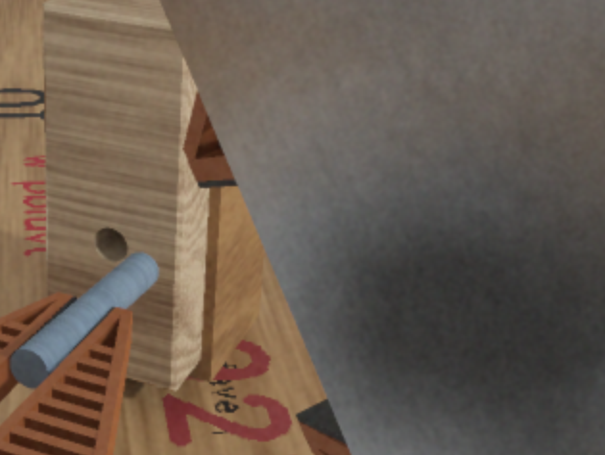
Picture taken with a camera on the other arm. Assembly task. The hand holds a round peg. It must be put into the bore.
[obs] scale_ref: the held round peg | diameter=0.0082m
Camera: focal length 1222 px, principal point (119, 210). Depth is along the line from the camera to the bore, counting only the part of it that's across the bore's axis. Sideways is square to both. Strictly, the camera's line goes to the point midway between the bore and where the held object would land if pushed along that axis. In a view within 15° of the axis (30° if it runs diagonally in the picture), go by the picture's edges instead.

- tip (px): (141, 269)
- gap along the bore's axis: 7 mm
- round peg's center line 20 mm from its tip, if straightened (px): (102, 311)
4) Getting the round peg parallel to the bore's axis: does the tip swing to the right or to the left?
left
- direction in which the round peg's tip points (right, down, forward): [0.44, -0.34, 0.83]
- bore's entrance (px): (110, 244)
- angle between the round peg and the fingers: 3.5 deg
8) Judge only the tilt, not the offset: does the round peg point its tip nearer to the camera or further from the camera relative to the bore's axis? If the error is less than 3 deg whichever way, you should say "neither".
neither
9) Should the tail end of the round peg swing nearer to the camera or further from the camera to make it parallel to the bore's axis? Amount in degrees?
2.1 deg further
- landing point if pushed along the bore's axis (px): (154, 256)
